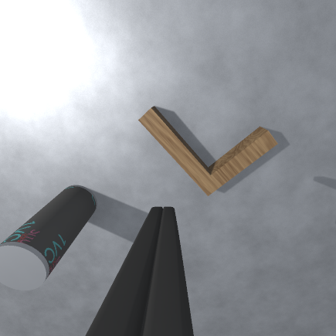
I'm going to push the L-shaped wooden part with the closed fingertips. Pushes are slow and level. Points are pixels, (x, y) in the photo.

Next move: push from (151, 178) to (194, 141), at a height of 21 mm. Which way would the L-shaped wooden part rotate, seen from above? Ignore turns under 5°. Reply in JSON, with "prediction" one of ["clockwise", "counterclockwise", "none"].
{"prediction": "clockwise"}
